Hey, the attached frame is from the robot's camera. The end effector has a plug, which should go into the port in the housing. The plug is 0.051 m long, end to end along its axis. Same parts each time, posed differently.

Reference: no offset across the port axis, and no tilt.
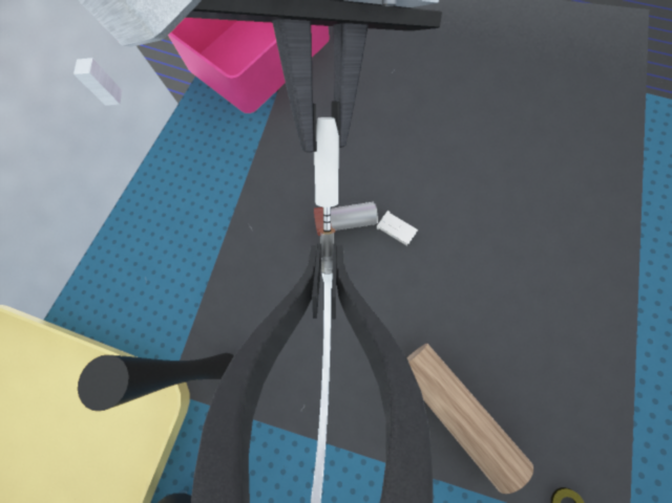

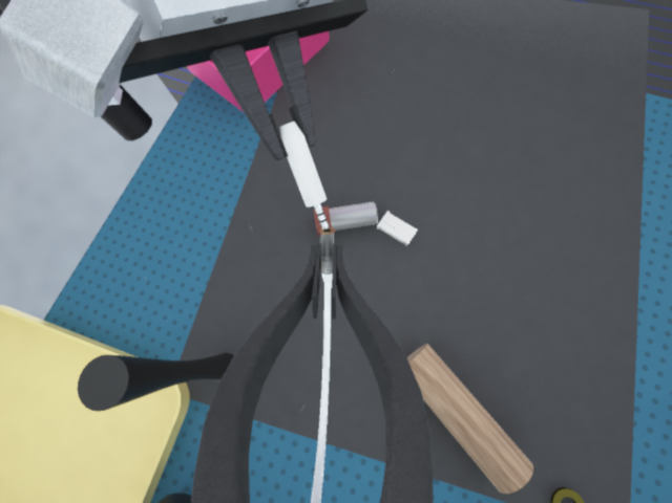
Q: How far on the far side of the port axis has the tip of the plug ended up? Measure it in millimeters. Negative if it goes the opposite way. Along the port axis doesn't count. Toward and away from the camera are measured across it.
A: 0.9
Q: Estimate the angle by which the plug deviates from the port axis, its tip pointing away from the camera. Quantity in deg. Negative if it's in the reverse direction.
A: -8
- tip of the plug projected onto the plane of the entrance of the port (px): (326,229)

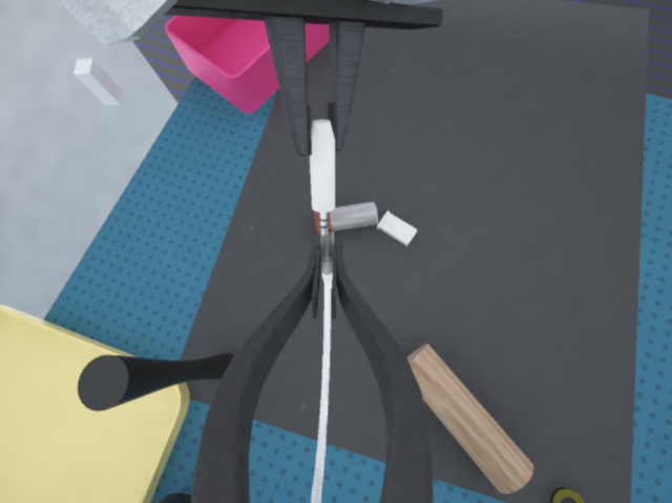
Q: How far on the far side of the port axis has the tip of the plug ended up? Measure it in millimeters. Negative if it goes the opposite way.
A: -5.0
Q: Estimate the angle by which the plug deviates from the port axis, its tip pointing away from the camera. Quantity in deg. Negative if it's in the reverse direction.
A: 2
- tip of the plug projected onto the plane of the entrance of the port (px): (324,235)

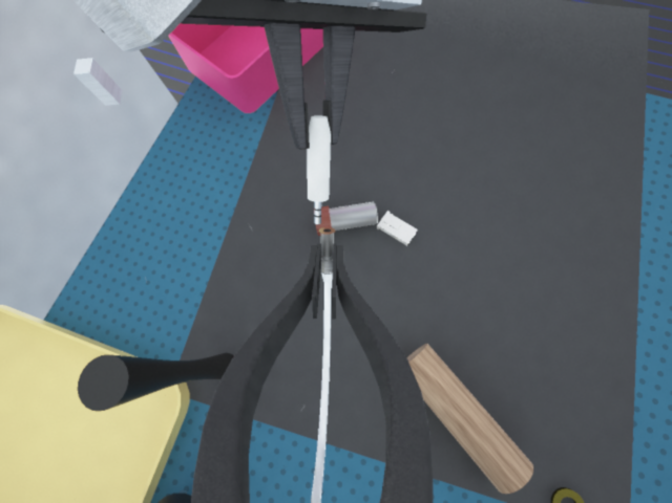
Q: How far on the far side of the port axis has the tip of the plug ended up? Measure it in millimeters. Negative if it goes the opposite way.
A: 8.1
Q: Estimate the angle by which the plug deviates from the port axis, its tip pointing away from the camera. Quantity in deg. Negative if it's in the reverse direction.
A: 1
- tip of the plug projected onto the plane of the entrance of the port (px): (317,223)

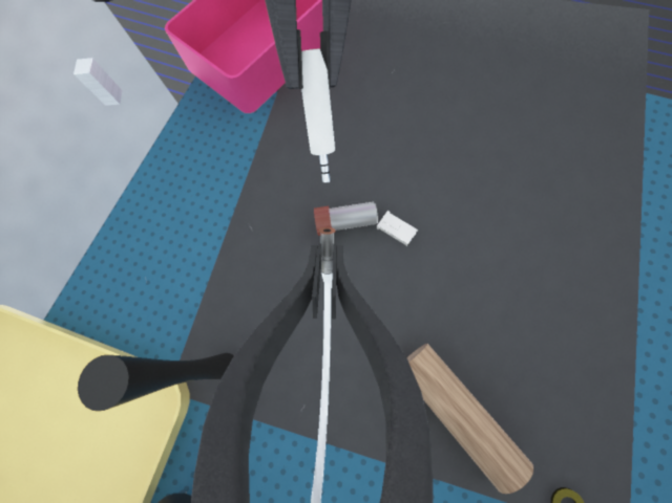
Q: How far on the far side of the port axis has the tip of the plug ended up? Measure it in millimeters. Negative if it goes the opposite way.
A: 0.0
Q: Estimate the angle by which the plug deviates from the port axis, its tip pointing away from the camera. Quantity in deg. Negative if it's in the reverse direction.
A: 4
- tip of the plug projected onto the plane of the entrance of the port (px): (327,230)

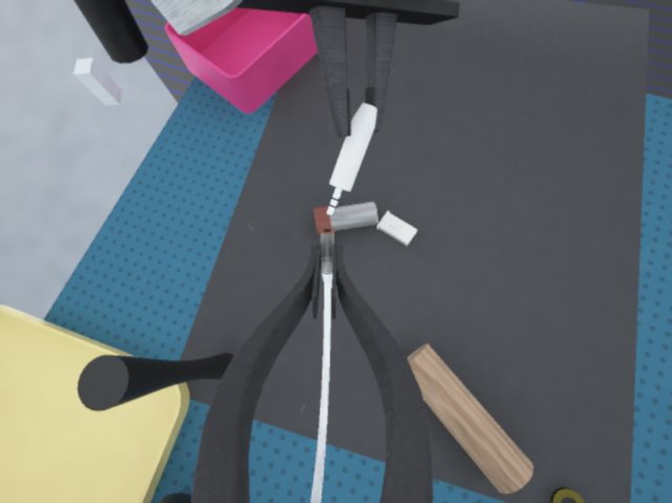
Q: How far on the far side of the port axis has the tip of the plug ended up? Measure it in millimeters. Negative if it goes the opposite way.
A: 0.2
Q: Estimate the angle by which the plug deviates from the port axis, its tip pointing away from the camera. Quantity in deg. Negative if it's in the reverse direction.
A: -12
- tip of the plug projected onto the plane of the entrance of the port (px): (329,230)

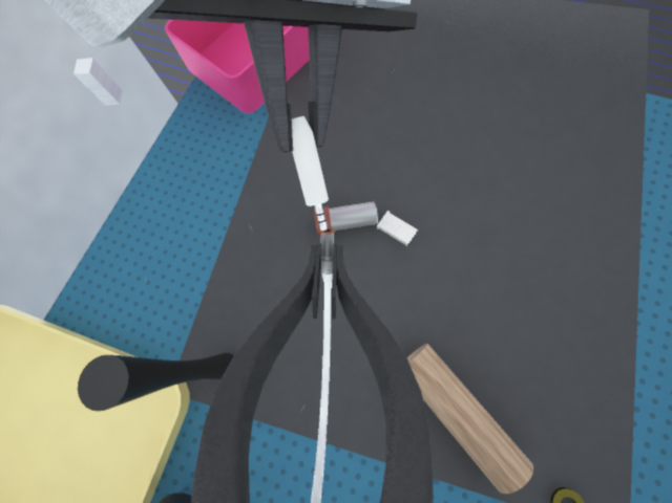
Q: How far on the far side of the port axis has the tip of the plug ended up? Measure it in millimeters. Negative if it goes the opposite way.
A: -3.1
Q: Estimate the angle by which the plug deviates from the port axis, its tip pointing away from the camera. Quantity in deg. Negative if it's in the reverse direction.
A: -7
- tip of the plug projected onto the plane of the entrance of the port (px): (324,233)

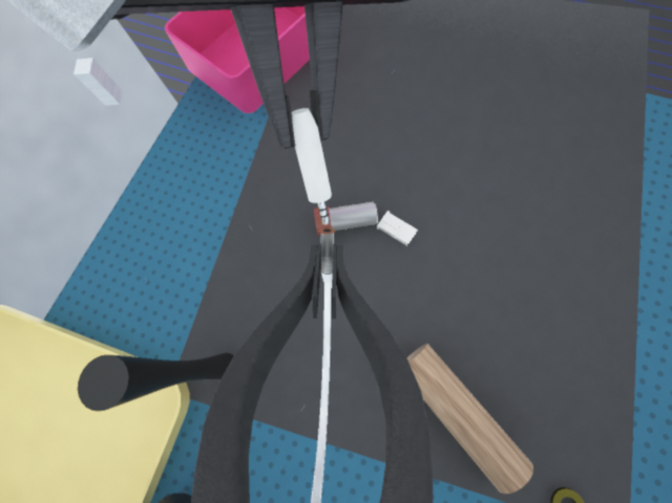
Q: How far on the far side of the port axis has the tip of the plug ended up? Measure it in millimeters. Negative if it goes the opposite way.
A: -3.7
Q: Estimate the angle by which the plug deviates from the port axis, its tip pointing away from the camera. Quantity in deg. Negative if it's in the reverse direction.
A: 7
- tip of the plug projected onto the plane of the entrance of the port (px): (326,233)
